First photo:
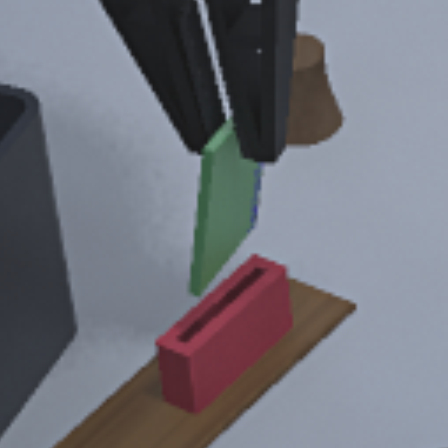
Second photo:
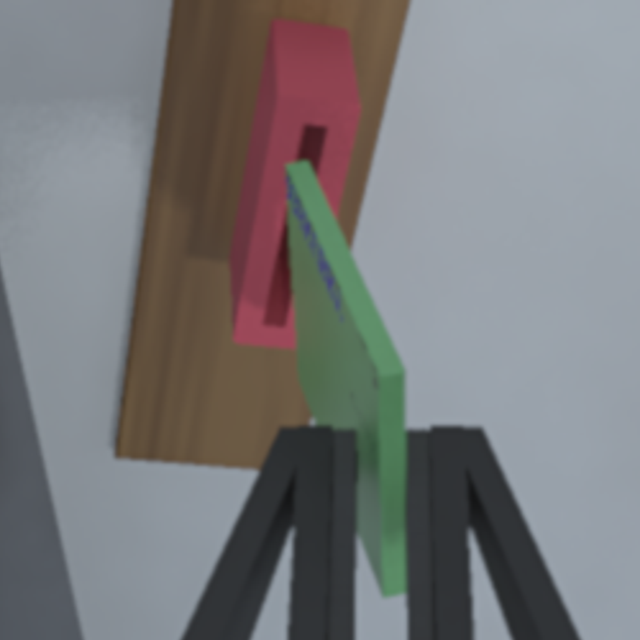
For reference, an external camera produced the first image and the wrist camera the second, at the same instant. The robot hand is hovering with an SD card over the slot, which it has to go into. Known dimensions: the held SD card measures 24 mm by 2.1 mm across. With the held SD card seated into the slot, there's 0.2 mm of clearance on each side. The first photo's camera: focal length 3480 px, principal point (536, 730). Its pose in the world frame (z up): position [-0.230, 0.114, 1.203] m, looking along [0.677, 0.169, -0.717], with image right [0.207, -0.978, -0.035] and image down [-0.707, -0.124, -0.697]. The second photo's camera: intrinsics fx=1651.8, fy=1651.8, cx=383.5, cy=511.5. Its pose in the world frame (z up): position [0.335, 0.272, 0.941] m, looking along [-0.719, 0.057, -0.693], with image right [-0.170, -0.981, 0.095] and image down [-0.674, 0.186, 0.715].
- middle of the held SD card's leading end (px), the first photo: (222, 259)
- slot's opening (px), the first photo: (221, 304)
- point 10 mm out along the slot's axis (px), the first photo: (216, 260)
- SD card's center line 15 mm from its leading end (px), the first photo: (229, 193)
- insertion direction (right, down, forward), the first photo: [0.04, 0.70, 0.72]
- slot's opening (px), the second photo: (293, 231)
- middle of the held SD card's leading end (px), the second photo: (302, 274)
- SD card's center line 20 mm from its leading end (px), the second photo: (356, 402)
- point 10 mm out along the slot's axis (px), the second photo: (299, 294)
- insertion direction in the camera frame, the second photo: [-0.09, -0.72, 0.69]
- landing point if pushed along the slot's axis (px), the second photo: (296, 217)
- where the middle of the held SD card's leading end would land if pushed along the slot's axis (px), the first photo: (227, 299)
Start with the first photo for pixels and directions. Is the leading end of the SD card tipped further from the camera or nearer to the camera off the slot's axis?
further
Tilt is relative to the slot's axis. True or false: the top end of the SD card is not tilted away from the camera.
True
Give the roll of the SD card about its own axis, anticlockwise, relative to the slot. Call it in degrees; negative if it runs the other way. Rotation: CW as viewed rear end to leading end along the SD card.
12
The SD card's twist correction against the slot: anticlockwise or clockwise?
The twist correction is clockwise.
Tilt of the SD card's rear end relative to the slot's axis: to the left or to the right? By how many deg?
10 deg right
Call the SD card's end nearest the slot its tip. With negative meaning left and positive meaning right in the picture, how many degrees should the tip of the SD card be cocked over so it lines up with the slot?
10°
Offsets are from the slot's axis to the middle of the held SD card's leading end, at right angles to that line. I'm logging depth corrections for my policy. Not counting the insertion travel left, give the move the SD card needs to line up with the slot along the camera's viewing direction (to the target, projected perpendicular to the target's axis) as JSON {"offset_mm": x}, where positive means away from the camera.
{"offset_mm": -1.2}
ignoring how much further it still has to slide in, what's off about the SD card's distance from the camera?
it's too far
